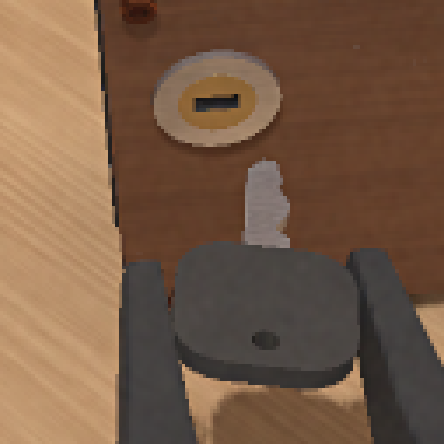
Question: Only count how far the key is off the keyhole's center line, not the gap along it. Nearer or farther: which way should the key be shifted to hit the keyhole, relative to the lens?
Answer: Nearer
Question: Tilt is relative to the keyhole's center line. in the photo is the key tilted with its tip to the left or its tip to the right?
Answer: right
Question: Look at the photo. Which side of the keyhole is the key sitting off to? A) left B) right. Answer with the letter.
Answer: B
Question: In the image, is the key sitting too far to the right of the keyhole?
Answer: Yes
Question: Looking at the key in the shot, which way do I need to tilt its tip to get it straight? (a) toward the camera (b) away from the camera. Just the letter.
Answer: a
